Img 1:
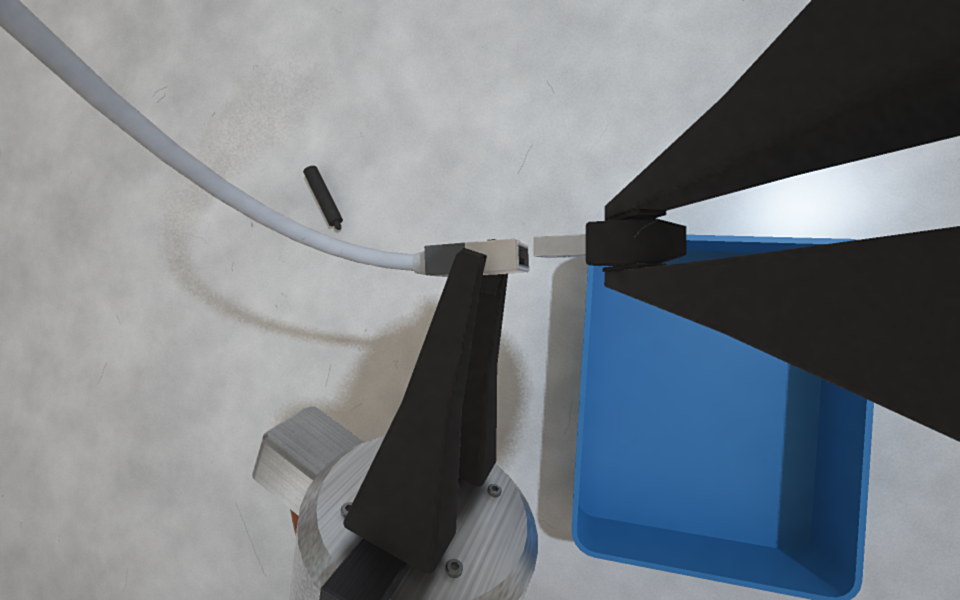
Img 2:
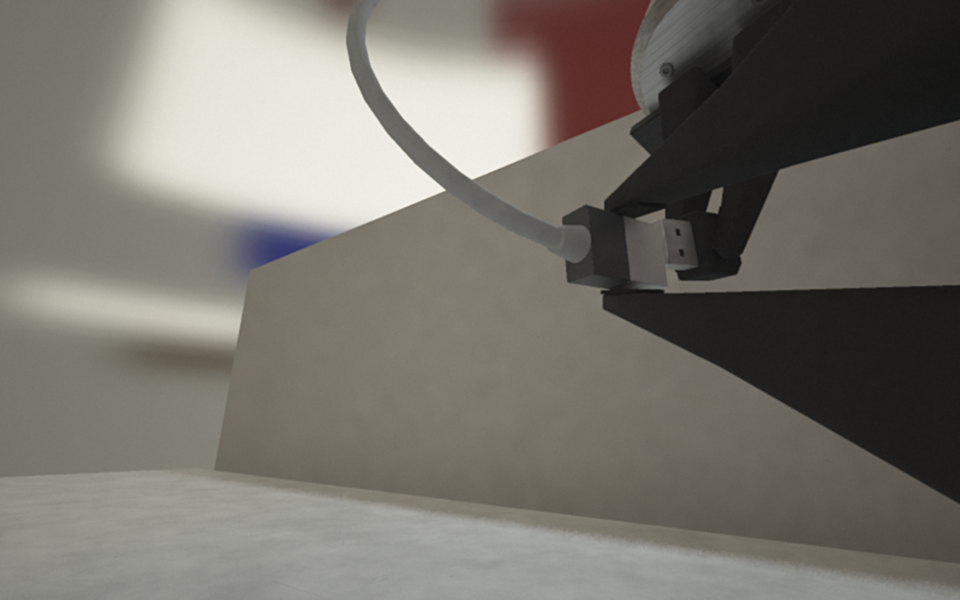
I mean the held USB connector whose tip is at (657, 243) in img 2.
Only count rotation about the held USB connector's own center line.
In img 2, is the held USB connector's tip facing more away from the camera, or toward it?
Toward

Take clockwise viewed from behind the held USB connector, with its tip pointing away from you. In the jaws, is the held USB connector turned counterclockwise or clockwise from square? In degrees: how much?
Counterclockwise, 3°

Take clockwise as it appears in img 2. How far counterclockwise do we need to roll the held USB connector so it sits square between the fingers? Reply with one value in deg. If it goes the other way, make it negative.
3

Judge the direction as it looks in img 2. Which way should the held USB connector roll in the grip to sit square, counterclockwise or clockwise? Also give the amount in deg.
Counterclockwise, 3°
